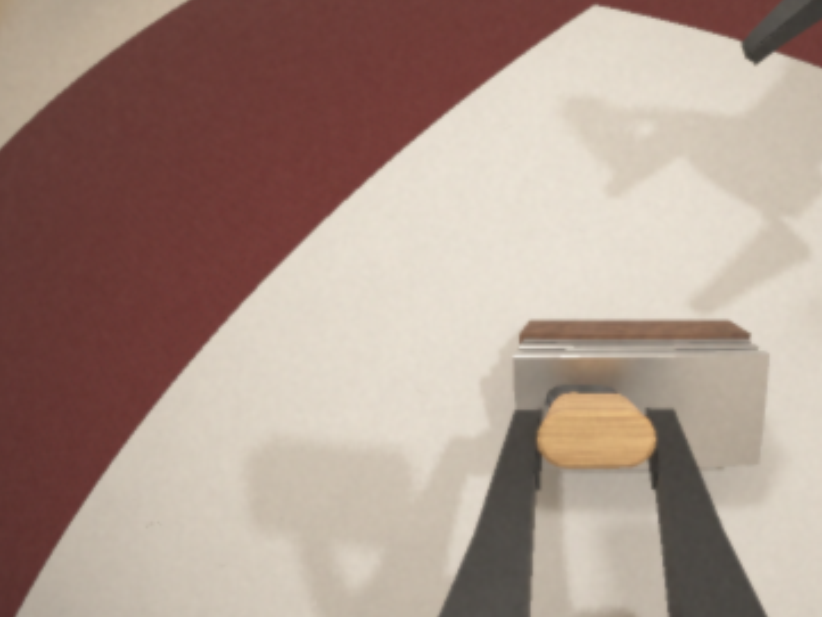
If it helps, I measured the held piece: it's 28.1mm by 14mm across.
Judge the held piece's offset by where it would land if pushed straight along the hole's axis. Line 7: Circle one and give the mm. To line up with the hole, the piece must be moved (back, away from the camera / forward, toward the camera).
Back, away from the camera, 2.9 mm

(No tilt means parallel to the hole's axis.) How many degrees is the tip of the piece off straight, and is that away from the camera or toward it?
12°, away from the camera

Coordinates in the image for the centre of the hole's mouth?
(582, 403)

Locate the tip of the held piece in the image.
(591, 413)

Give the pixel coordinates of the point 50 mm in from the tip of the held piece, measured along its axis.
(596, 438)

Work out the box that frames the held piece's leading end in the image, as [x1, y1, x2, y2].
[554, 396, 628, 430]

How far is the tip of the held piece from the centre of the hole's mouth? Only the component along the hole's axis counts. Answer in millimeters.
Hard to tell from this far: probably 9 to 30 mm. A closer look would settle it.

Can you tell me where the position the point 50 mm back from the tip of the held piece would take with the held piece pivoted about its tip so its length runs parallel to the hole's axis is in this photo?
(591, 479)

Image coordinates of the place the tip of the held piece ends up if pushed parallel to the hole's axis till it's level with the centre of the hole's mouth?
(591, 396)
